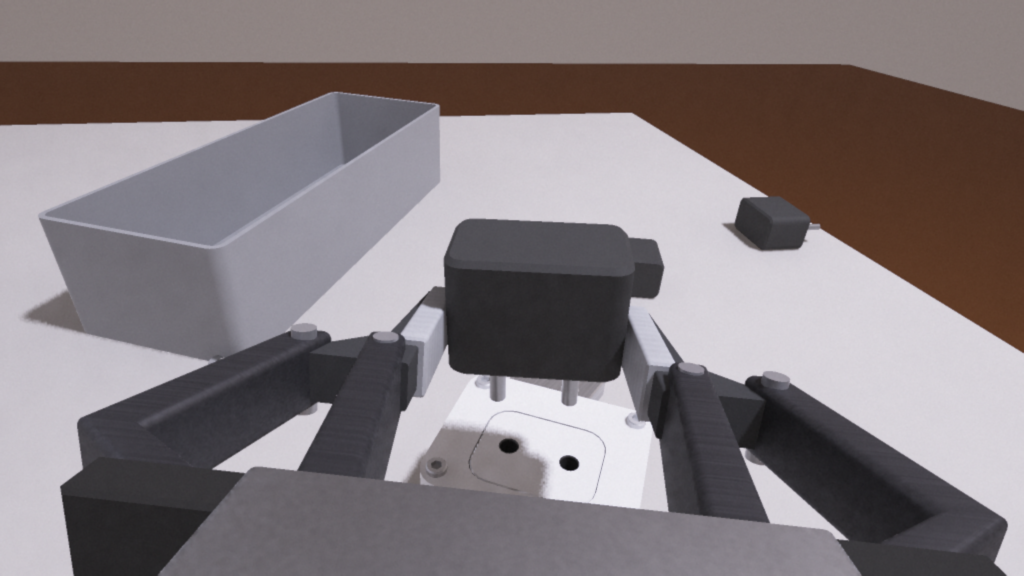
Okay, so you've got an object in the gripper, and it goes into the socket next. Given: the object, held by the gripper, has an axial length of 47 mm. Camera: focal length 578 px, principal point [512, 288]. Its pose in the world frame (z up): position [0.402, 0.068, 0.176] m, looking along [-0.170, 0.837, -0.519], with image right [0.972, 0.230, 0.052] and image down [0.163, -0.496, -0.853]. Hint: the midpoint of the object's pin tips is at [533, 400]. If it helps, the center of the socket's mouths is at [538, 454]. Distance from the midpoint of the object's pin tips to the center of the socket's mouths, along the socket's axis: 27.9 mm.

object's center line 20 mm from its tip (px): [535, 338]
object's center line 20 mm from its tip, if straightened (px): [538, 339]
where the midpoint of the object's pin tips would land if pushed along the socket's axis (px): [526, 472]

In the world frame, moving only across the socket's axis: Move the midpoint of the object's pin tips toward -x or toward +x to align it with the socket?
+x

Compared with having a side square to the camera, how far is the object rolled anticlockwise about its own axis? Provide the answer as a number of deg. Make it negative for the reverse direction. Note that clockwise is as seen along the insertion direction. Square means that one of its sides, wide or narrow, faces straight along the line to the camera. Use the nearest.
-1.0

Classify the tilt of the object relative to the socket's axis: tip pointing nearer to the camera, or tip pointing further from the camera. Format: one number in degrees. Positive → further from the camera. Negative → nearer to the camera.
-0.7

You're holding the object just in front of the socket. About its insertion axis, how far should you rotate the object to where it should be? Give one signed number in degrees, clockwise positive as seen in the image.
+13.6°

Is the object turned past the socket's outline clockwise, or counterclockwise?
counterclockwise

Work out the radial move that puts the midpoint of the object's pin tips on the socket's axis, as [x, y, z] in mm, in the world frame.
[2.2, 7.7, 0.0]

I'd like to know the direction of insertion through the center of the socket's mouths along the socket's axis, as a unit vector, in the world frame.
[0.00, 0.00, -1.00]

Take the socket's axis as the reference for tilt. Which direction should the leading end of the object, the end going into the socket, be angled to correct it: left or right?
left

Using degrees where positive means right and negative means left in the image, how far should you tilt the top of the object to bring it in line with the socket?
2.2°

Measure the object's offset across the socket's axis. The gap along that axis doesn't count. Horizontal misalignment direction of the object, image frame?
left

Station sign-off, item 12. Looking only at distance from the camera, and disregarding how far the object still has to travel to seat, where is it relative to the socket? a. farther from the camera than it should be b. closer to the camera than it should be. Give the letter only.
b

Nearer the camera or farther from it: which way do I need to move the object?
Farther from it.
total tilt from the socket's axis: 2.3°
